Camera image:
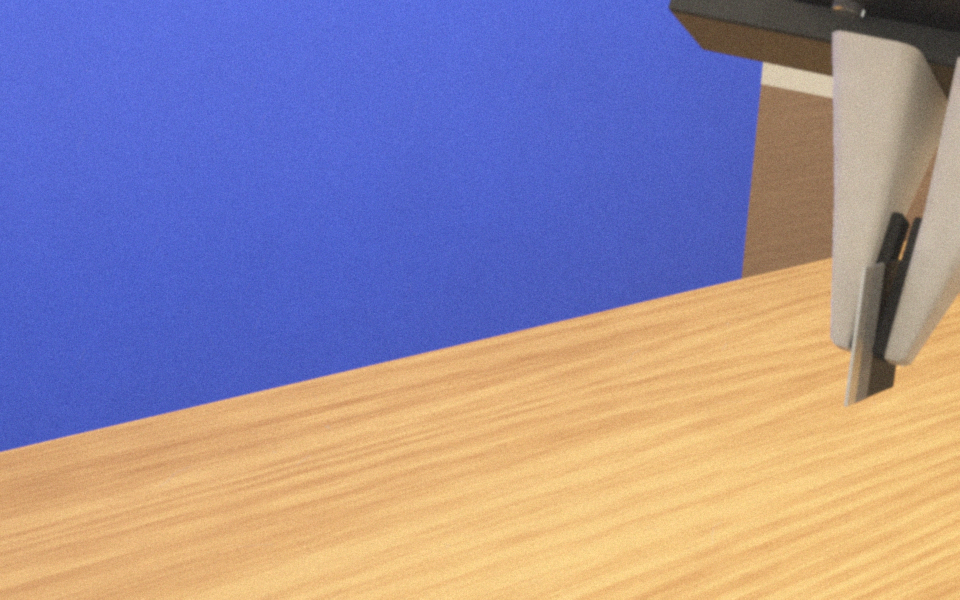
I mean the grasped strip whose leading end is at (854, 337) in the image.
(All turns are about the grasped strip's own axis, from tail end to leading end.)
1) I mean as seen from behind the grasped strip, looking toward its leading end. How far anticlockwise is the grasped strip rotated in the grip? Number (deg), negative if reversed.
-5
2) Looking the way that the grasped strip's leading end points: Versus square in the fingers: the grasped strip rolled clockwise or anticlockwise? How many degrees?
clockwise, 5 deg
